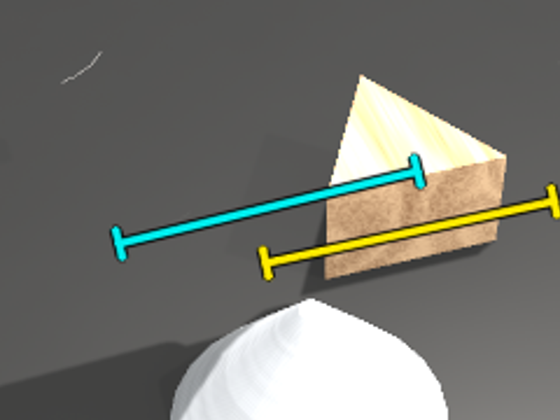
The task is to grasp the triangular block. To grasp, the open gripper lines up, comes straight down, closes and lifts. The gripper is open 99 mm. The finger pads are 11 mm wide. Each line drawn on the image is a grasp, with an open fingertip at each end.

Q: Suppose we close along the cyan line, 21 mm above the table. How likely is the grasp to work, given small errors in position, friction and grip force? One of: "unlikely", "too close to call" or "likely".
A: unlikely
